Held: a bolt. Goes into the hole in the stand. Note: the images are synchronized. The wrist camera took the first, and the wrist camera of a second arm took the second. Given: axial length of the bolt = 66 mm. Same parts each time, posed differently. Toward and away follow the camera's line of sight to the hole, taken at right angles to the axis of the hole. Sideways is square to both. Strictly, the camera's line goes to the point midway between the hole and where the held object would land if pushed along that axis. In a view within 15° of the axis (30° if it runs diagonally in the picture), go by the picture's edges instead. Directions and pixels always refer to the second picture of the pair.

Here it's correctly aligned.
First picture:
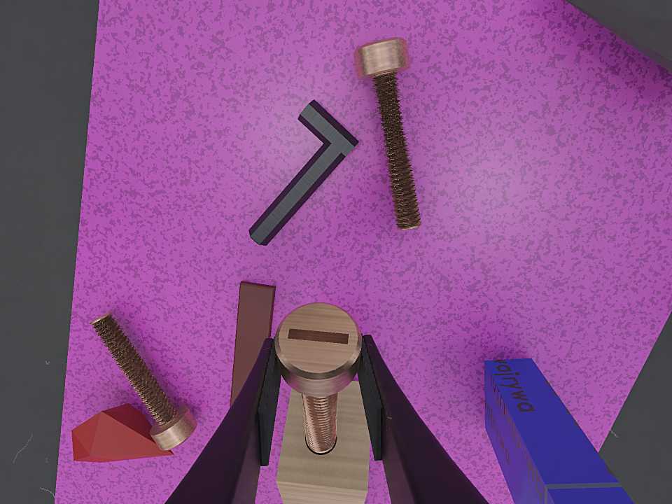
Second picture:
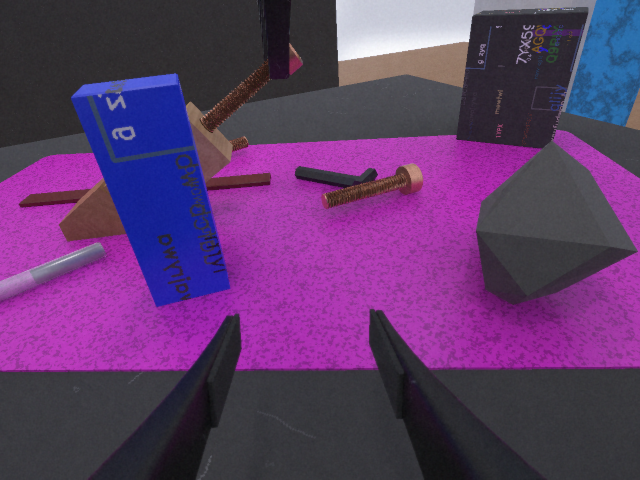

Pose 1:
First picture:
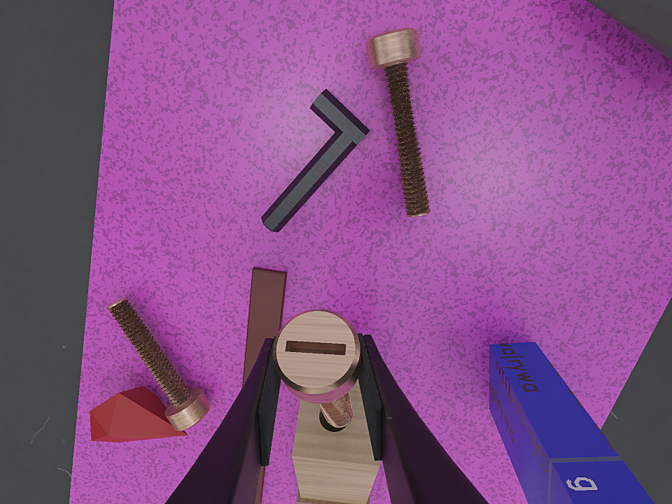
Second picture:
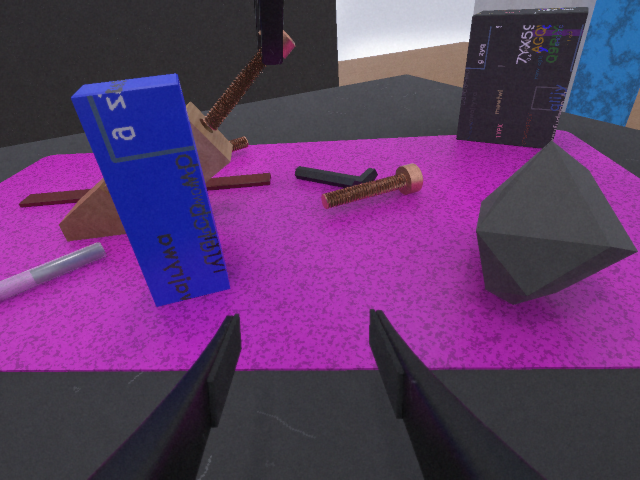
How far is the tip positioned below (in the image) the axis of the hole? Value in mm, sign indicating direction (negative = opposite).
1
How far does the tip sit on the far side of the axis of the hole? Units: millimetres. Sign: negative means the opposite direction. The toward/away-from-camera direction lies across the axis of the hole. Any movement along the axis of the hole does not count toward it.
-1

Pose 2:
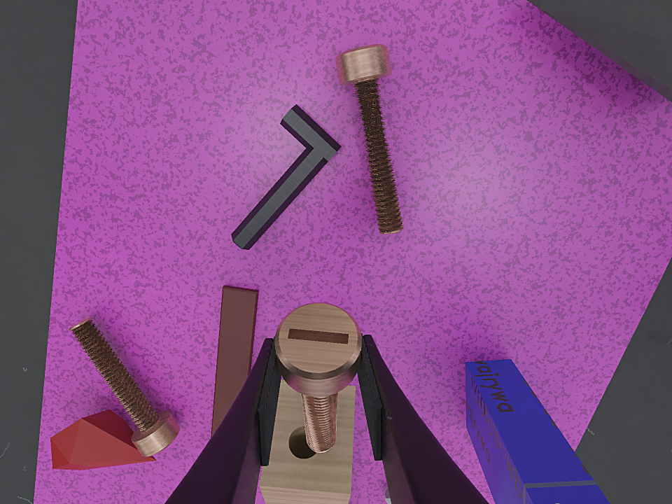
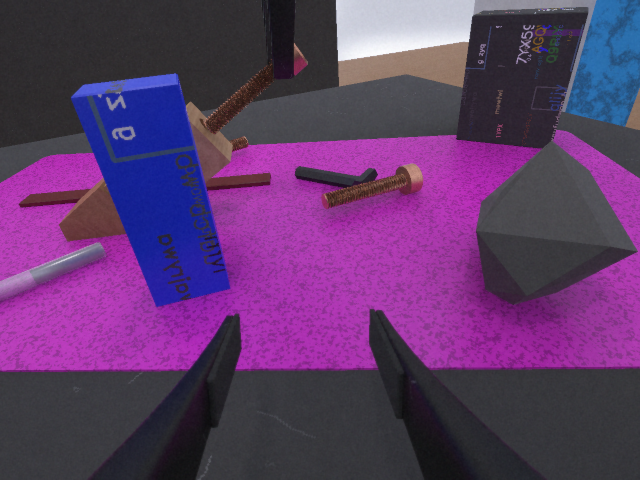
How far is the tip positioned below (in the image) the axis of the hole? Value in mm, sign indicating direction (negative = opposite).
2
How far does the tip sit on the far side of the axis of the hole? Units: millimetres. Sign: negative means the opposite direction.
-5
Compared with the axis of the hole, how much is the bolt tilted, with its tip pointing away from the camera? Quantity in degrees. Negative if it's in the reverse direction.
-1
